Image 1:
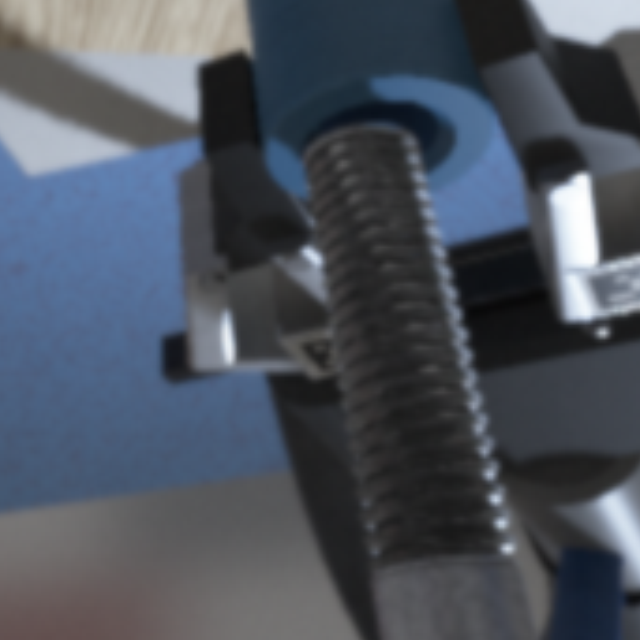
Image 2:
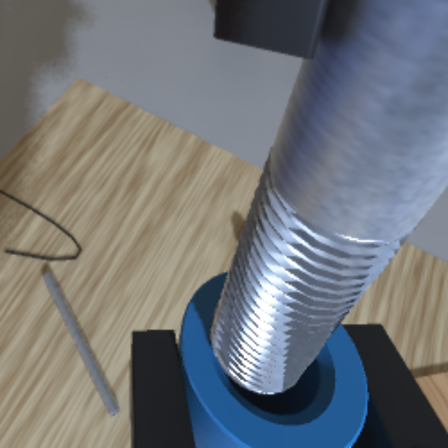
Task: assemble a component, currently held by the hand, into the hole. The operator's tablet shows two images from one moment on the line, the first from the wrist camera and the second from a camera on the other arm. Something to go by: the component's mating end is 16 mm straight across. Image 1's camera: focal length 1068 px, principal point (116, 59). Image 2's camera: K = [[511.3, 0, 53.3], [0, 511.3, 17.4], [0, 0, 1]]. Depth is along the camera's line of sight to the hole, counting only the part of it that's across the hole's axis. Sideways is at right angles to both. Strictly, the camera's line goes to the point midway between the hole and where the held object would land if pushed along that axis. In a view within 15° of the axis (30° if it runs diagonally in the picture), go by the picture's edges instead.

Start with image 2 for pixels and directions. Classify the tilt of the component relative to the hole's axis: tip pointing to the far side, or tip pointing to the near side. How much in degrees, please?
far side, 4°

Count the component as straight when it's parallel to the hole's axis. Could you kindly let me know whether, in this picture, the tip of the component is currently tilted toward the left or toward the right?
The tip is tilted toward the left.

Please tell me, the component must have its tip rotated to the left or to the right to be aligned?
To the right.

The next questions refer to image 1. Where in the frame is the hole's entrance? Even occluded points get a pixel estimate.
(378, 147)

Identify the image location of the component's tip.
(358, 151)

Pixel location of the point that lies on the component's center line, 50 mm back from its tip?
(439, 544)

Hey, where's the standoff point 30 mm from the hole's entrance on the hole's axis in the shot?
(421, 352)

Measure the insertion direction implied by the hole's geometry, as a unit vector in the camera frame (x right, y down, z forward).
[-0.01, -0.76, 0.65]

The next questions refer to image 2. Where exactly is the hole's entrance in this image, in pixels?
(270, 353)

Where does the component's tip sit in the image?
(254, 343)

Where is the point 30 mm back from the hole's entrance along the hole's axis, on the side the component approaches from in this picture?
(309, 263)

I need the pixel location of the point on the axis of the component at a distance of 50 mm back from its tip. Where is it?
(335, 191)

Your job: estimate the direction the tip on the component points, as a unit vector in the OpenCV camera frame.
[0.06, 0.76, 0.64]

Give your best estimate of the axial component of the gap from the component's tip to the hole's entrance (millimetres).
0.7 mm

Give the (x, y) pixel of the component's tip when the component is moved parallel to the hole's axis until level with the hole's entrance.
(253, 345)

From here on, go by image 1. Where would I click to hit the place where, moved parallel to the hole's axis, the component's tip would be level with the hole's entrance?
(358, 147)
